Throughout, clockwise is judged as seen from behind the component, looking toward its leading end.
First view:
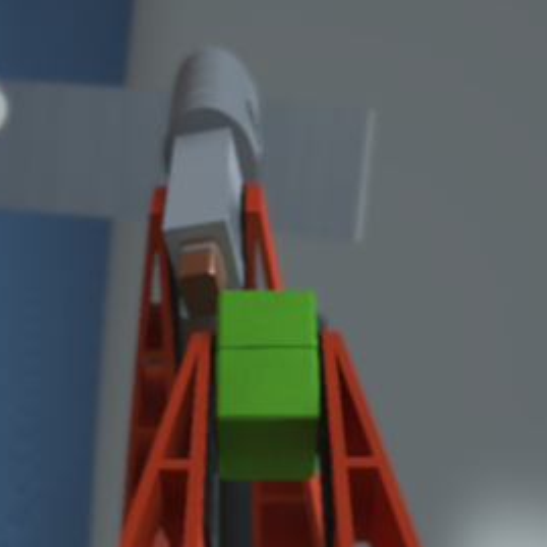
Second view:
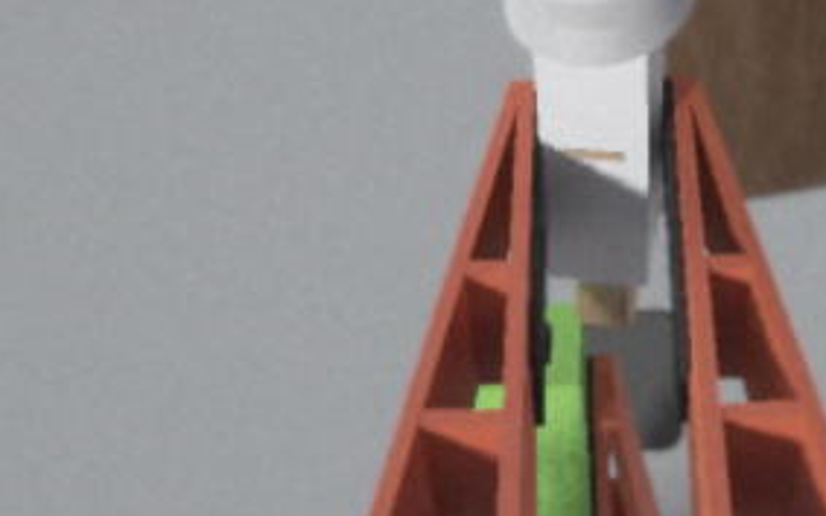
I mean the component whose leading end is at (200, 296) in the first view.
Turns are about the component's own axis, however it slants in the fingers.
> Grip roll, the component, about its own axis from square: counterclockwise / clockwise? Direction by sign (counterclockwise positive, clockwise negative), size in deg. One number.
-9.3

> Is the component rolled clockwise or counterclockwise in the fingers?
clockwise
